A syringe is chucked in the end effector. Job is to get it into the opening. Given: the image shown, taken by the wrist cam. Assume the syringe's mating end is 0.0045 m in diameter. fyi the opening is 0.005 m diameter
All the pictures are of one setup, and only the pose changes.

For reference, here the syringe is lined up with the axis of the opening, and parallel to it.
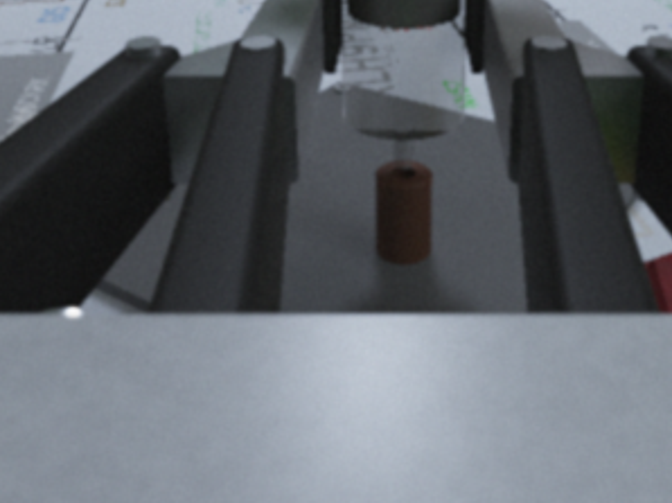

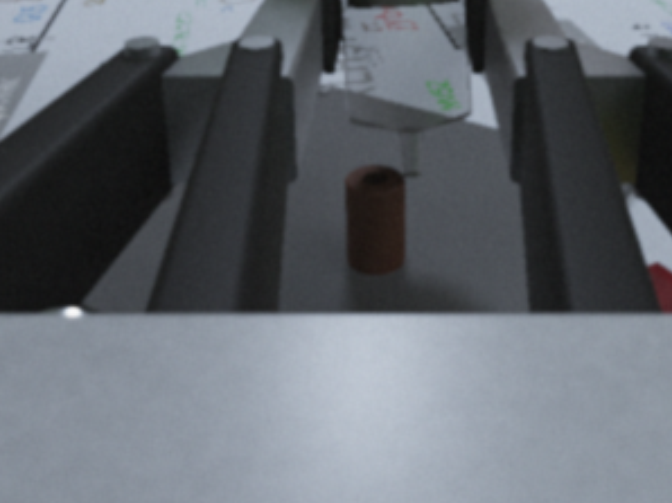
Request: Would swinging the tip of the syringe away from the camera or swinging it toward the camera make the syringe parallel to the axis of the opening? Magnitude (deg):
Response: away, 15°
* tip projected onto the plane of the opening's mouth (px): [413, 179]

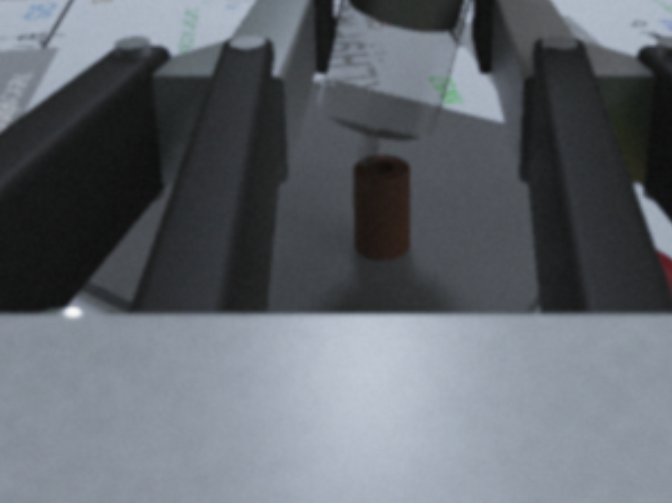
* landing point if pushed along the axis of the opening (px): [365, 163]
